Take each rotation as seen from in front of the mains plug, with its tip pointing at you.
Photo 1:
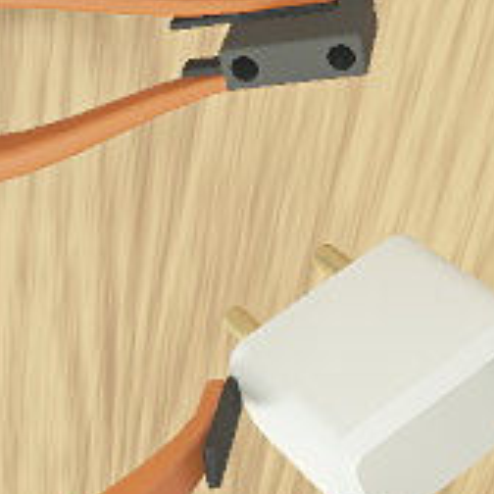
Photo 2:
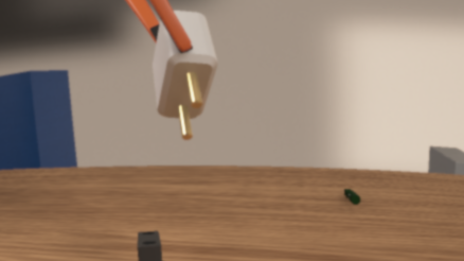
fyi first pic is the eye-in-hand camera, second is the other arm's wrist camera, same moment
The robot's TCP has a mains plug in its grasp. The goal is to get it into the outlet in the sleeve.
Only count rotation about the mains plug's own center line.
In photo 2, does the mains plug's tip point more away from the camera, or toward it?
Toward
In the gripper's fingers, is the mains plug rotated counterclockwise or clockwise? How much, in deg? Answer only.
Clockwise, 14°
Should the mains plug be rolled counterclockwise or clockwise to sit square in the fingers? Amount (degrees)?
Counterclockwise, 14°
